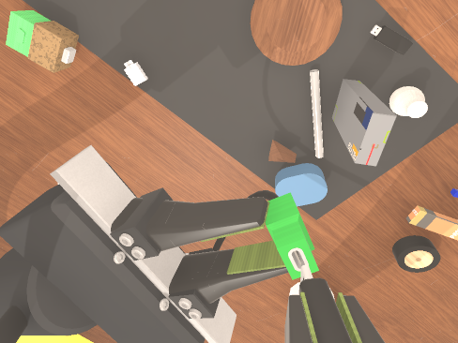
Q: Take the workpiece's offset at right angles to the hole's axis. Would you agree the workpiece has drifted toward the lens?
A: Yes
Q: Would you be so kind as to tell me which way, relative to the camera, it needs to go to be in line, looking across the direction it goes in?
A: Away from the camera
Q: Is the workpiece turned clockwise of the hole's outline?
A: Yes.
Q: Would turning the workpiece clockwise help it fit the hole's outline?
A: No.
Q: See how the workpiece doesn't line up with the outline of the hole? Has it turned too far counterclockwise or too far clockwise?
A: clockwise
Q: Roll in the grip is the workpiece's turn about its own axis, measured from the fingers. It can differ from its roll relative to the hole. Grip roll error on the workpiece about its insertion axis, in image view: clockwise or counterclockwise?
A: counterclockwise
